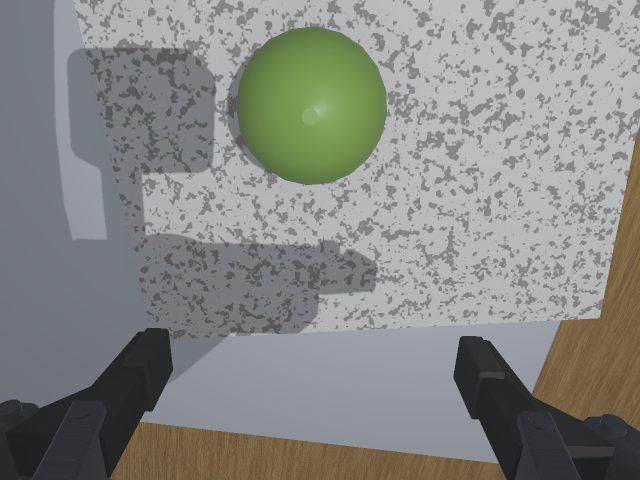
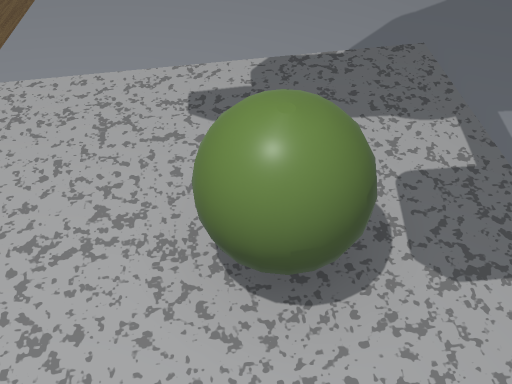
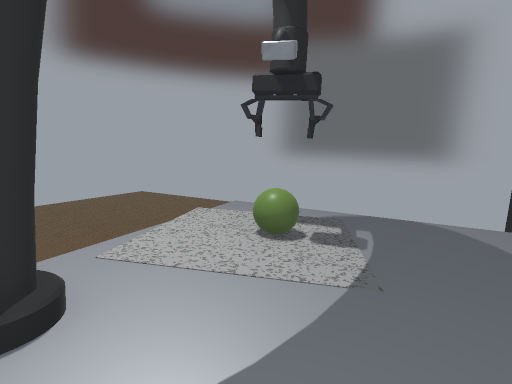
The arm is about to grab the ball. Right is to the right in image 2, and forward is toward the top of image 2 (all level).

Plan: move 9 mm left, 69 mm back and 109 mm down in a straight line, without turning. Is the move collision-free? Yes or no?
No
